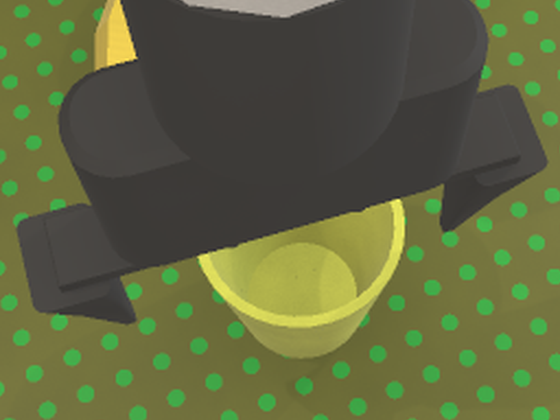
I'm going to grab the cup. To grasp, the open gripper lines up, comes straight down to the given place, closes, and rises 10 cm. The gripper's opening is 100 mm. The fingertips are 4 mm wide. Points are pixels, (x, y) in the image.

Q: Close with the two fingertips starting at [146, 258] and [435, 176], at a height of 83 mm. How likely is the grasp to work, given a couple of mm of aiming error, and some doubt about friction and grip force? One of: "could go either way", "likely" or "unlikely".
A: unlikely
